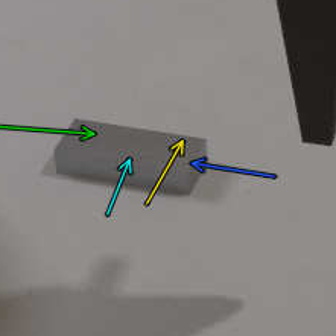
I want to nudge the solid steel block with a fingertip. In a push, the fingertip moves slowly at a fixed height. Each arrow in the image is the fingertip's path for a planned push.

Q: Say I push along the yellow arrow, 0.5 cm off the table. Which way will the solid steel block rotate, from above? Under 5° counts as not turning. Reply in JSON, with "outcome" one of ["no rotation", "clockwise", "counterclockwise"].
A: {"outcome": "counterclockwise"}
